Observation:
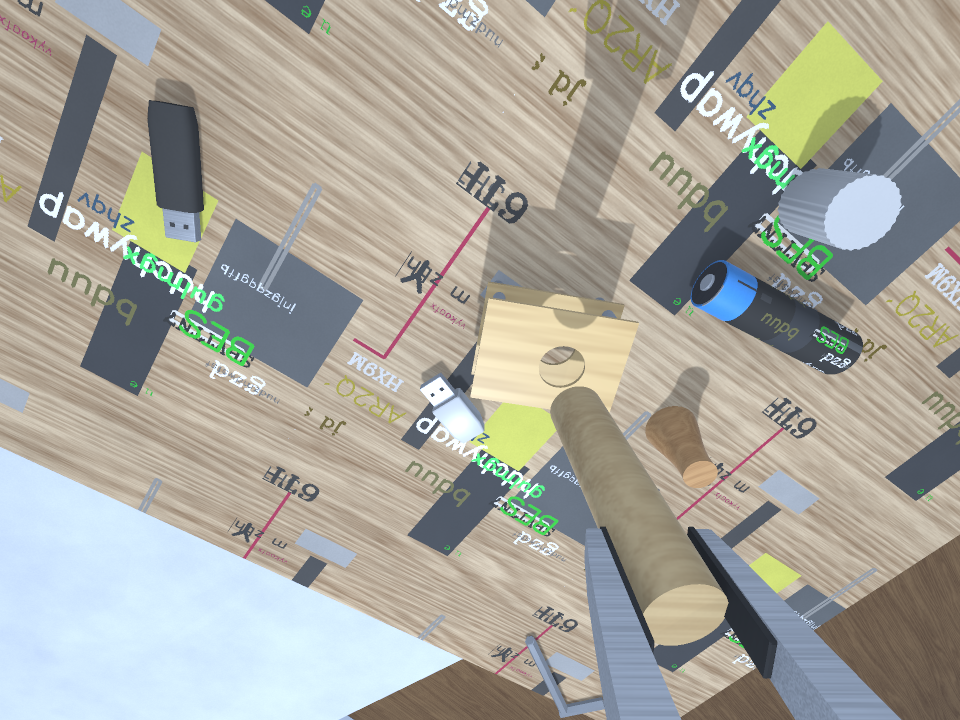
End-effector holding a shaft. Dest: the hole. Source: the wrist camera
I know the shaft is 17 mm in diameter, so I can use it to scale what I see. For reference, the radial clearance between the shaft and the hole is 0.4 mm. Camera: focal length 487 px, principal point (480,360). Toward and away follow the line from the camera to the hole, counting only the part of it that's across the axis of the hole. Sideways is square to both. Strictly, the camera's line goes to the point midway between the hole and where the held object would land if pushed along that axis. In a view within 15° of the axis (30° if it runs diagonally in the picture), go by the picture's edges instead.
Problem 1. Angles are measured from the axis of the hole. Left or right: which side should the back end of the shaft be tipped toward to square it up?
Left

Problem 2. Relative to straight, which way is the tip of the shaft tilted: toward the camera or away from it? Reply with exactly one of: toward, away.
toward

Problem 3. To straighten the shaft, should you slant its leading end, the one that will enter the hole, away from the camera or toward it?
away
